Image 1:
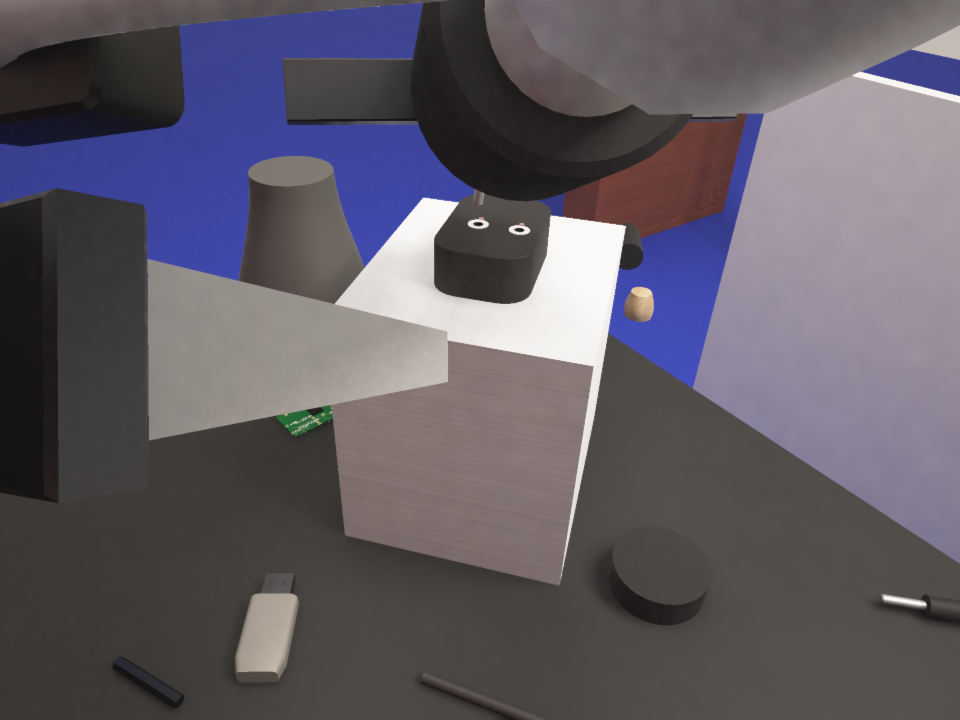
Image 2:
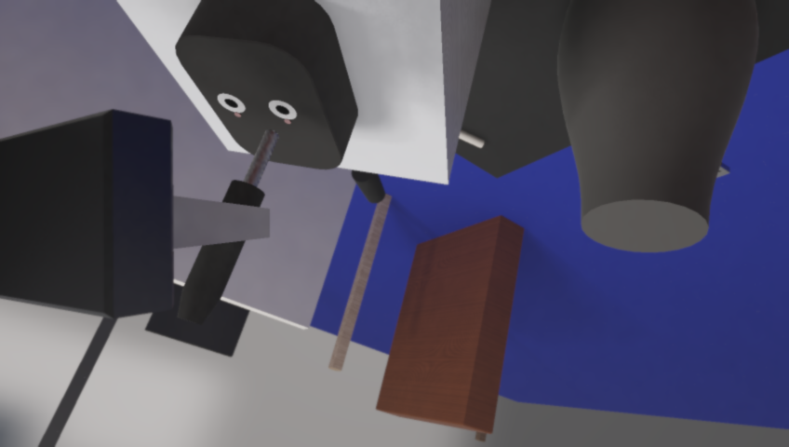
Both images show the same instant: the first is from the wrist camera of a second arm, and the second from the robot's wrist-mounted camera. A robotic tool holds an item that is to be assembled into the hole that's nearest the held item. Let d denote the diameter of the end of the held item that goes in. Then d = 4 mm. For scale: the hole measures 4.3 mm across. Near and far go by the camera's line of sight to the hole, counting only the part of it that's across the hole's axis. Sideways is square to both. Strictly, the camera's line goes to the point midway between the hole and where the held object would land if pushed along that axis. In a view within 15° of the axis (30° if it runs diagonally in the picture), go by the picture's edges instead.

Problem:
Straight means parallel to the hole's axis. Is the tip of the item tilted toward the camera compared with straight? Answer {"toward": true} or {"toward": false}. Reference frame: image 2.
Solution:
{"toward": true}
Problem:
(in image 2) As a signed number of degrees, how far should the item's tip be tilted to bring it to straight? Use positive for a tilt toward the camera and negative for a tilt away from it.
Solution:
-6°
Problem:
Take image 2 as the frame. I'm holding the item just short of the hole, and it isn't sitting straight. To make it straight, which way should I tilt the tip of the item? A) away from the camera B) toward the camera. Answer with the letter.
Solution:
A
